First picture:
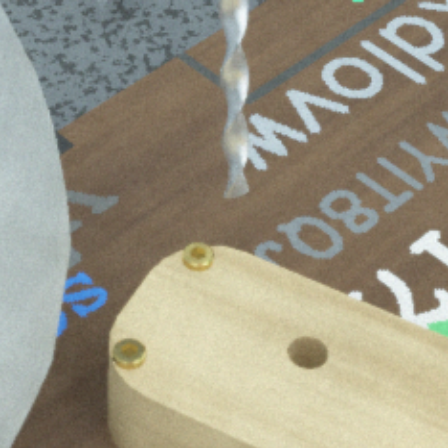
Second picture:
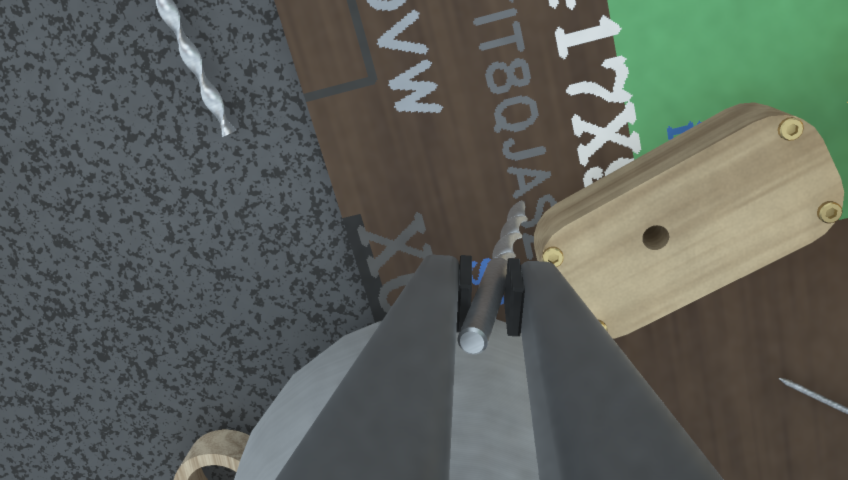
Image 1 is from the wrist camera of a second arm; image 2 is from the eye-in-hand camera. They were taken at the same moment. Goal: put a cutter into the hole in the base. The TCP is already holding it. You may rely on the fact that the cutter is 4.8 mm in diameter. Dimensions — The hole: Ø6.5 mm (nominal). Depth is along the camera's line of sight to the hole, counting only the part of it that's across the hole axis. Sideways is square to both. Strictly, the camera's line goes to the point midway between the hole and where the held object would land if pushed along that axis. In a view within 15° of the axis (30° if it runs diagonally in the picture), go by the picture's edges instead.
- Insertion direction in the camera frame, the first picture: [-0.03, 0.56, 0.83]
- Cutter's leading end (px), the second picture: [520, 209]

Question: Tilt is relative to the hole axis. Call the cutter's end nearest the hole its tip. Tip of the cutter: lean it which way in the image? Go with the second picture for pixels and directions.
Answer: Left
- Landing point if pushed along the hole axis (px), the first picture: [234, 200]

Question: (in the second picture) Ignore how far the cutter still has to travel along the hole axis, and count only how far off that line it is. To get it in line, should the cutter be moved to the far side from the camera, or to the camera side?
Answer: To the far side from the camera, 22 mm.
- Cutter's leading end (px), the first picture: [235, 193]
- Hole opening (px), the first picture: [307, 352]
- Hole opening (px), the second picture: [655, 237]
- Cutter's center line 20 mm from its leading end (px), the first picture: [234, 90]
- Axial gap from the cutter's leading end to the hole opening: 2 mm
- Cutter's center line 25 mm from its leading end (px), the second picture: [507, 245]
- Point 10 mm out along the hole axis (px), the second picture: [666, 252]
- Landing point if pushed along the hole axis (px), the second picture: [520, 207]

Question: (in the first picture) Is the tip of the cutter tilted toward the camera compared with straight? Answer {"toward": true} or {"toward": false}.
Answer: {"toward": true}

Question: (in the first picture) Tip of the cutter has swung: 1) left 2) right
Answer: 2

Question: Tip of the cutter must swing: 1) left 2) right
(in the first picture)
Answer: 1
